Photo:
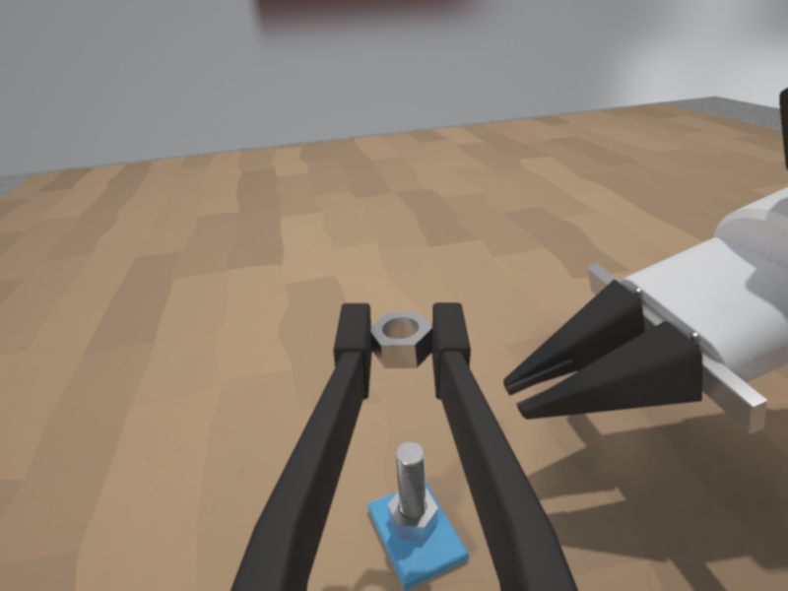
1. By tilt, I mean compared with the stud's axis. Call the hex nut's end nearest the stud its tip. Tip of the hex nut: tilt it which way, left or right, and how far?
2.8° to the left
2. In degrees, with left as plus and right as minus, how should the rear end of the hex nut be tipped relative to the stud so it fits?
-2.8°
